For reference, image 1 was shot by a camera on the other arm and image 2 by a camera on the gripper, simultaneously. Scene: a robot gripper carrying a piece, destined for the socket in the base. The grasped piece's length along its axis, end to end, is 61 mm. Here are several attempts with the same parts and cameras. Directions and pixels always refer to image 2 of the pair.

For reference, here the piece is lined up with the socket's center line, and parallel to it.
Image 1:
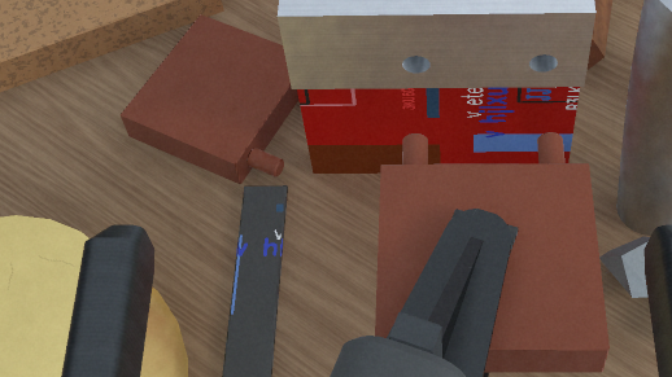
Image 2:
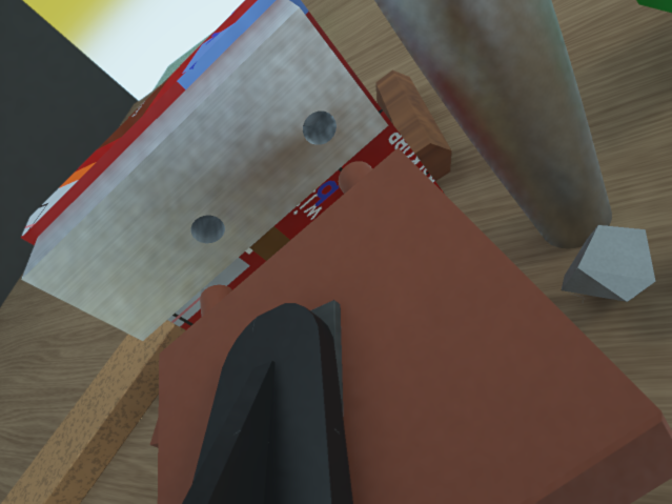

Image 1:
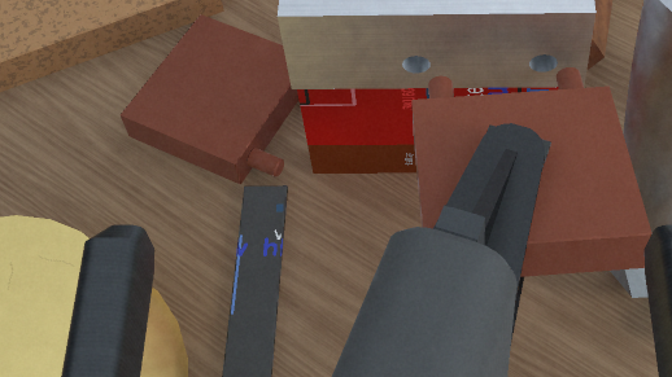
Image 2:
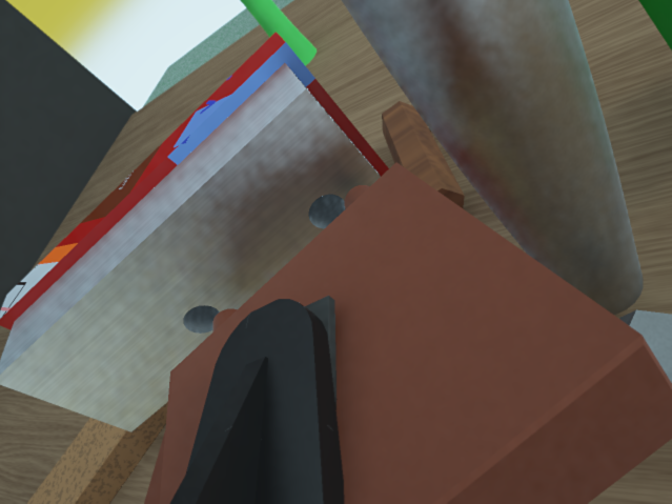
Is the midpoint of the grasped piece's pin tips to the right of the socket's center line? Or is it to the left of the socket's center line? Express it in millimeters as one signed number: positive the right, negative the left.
6
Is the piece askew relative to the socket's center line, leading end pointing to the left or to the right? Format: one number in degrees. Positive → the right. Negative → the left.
0
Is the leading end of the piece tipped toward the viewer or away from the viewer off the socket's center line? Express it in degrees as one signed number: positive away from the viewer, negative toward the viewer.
10
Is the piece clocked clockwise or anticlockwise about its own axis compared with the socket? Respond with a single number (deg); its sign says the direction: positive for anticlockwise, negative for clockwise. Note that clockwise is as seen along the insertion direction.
0
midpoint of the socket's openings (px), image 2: x=263, y=267
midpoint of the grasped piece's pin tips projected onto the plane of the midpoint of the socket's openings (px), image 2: x=288, y=248
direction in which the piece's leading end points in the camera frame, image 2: [-0.25, -0.42, 0.87]
